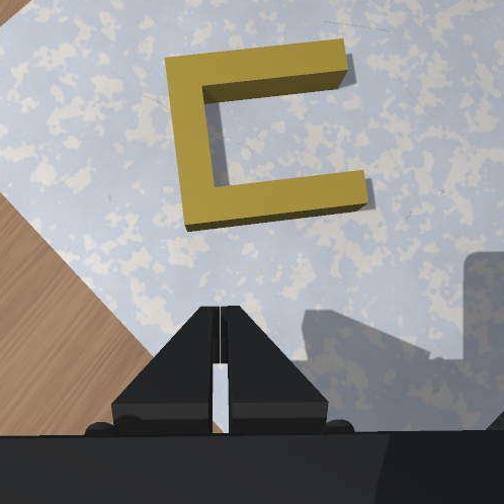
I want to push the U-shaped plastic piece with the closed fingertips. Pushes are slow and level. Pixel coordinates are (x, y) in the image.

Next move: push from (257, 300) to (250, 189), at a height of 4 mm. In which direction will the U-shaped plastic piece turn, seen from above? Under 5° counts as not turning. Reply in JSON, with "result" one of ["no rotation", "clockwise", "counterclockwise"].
{"result": "no rotation"}

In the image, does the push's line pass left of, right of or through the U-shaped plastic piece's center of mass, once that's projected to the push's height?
Through it

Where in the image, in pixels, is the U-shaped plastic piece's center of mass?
(248, 139)

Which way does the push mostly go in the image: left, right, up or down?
up
